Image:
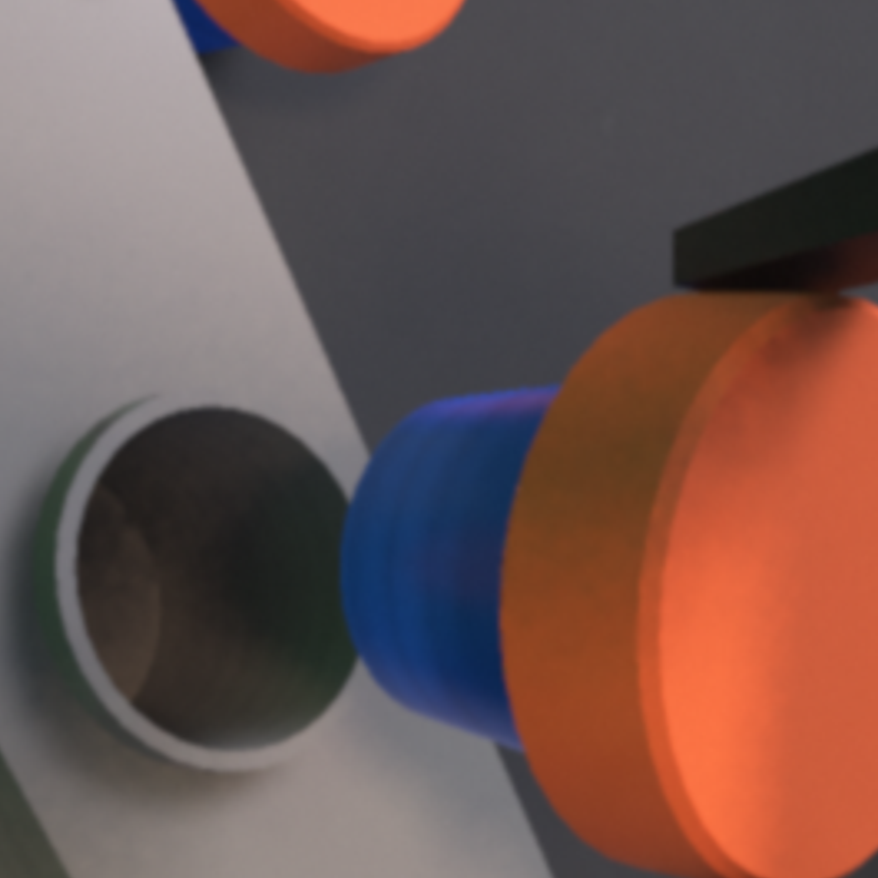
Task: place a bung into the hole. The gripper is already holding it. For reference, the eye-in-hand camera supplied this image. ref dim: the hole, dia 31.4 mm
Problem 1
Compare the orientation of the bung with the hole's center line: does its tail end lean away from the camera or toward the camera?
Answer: Away
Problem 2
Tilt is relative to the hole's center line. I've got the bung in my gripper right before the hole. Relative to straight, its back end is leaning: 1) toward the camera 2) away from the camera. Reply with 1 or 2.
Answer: 2
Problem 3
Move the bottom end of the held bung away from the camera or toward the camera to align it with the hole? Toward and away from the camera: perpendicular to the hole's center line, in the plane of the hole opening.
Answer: Toward
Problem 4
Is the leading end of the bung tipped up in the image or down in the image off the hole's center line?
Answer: Up
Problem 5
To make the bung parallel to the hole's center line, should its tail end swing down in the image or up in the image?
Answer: Up
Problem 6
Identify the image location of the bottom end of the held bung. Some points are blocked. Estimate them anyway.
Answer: (462, 561)
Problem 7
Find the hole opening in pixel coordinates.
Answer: (233, 580)
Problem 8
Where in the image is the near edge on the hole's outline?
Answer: (77, 596)
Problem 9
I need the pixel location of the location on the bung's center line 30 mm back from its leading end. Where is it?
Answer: (757, 594)
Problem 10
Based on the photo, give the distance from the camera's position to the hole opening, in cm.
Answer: 18.0 cm
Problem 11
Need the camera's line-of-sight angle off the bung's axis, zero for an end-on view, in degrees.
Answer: 46°
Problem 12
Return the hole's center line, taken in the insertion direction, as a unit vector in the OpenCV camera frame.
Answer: [-0.77, 0.00, 0.64]
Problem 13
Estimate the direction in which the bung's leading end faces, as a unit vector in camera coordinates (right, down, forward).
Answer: [-0.81, -0.14, 0.56]
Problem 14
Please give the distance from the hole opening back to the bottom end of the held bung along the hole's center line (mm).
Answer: 28.2 mm
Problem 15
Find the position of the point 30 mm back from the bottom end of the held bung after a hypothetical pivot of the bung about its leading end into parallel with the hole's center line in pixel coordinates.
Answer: (739, 533)
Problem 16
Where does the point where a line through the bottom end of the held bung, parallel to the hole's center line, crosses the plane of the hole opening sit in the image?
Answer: (257, 582)
